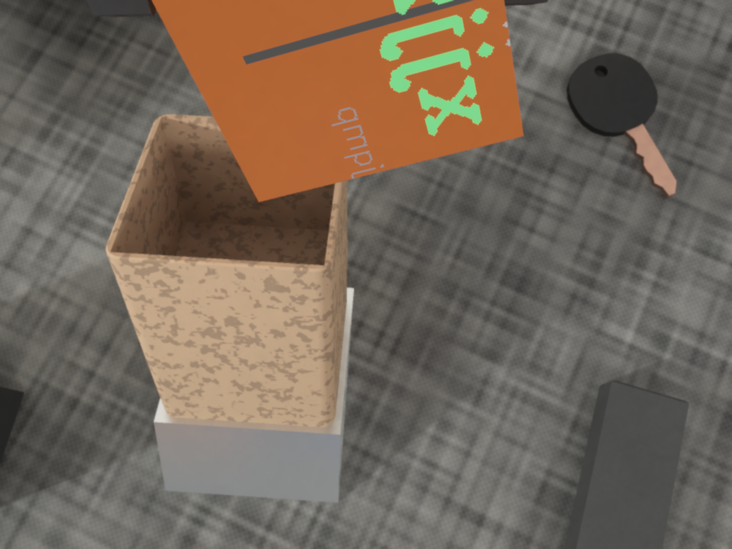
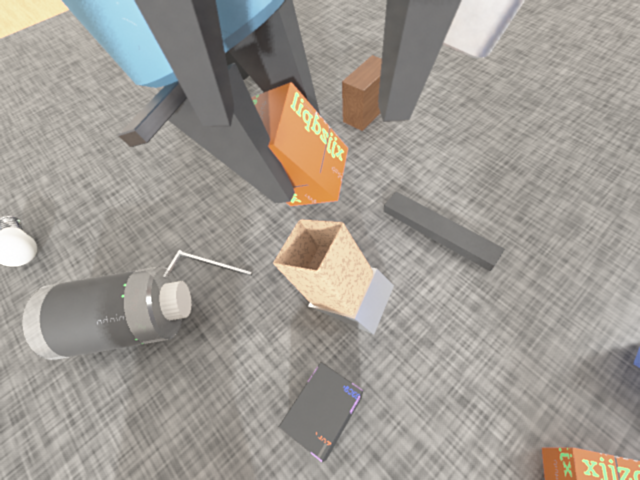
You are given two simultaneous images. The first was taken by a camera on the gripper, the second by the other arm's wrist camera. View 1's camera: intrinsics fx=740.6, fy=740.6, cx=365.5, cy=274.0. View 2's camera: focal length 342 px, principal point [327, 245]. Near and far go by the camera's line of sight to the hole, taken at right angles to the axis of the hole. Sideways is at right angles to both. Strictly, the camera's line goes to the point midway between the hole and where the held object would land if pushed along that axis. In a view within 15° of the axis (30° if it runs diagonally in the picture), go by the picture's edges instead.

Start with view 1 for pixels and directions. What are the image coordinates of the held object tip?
[378, 92]
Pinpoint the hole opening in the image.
[235, 184]
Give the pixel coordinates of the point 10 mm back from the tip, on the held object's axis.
[360, 35]
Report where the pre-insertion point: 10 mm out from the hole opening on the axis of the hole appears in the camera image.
[229, 146]
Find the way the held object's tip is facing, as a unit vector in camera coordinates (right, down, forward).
[0.27, 0.63, 0.73]
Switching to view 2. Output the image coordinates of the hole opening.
[307, 243]
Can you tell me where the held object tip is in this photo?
[319, 178]
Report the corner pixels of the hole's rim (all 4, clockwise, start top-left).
[299, 220], [342, 223], [317, 270], [274, 262]
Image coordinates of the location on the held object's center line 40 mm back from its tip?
[278, 141]
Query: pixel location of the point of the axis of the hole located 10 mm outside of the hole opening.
[300, 234]
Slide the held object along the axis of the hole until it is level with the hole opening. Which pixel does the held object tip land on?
[341, 214]
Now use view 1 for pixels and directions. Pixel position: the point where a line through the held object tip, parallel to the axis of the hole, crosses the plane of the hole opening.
[371, 246]
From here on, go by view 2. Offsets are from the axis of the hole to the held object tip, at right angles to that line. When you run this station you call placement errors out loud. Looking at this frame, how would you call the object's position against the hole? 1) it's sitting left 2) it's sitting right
2
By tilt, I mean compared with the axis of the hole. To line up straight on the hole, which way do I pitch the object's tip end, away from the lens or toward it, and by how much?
Toward the lens, 11°
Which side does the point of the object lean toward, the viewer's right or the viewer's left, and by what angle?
The viewer's right, 13°
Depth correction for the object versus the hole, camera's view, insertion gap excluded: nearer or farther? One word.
nearer
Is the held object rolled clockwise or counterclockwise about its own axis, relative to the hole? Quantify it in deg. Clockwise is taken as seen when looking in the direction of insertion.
counterclockwise, 7°
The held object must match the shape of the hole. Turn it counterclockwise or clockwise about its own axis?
clockwise
